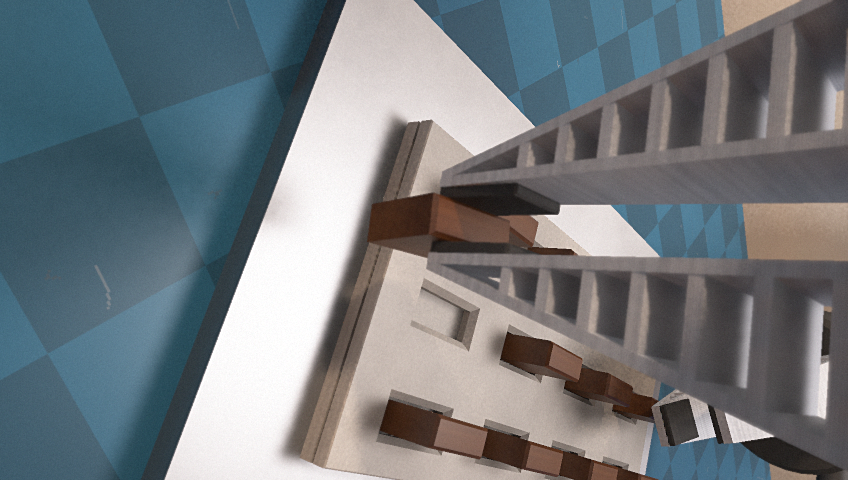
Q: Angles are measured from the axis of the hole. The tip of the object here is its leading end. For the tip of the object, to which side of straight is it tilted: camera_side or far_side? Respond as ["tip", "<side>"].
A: ["tip", "far_side"]
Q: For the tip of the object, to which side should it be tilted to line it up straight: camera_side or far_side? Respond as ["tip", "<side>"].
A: ["tip", "camera_side"]
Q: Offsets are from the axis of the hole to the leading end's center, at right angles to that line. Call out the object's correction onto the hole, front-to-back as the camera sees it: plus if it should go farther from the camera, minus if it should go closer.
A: +40 mm
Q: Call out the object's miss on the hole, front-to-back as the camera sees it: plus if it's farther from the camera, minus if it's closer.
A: -40 mm
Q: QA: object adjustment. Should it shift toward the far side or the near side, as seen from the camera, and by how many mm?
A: Far side, 40 mm
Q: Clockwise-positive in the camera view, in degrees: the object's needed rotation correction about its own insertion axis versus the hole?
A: 9.5°
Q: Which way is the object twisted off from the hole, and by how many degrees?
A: Counterclockwise, 9.5°
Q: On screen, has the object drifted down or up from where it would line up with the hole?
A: Up
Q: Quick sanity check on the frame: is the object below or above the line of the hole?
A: Above
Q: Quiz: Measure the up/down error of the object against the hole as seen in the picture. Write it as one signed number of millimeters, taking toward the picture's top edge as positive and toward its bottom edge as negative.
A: +20 mm
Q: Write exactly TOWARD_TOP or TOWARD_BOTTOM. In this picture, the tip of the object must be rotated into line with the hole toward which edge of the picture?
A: TOWARD_TOP
